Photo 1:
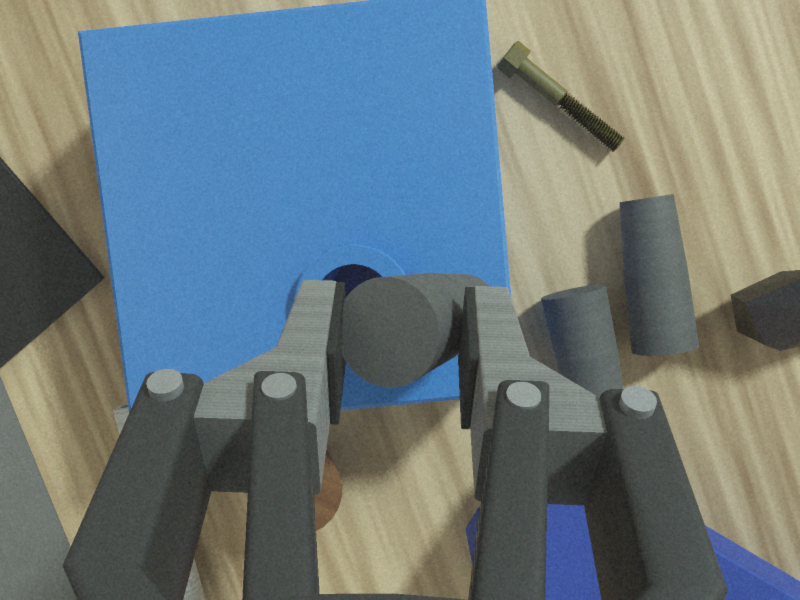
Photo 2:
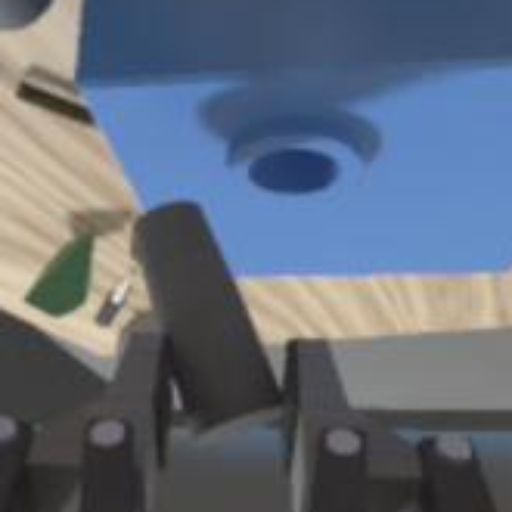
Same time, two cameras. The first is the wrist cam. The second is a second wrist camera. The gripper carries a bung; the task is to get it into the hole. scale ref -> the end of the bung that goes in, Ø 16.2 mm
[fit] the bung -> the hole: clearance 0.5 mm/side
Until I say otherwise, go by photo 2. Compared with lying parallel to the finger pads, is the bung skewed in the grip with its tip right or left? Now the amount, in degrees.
22° left
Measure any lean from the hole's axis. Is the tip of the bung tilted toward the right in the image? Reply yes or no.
no
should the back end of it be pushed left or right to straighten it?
left
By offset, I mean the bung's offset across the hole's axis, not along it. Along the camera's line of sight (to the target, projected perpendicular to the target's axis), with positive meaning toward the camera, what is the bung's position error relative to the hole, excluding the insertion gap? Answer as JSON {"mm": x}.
{"mm": -1}
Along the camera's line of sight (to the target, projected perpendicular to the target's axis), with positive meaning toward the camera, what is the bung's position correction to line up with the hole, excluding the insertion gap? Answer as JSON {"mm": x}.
{"mm": 1}
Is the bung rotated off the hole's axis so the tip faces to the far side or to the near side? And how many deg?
1° to the far side
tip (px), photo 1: [464, 307]
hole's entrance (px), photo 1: [353, 303]
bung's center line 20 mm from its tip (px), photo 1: [430, 318]
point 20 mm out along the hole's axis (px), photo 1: [346, 313]
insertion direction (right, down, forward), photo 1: [0.01, -0.10, 1.00]
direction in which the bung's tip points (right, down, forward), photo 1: [0.38, -0.10, 0.92]
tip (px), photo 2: [166, 221]
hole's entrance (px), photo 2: [294, 173]
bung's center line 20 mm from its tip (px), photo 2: [202, 319]
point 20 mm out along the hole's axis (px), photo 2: [293, 274]
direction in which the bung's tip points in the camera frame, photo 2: [-0.33, -0.91, 0.25]
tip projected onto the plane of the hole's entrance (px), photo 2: [169, 171]
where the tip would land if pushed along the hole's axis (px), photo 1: [461, 303]
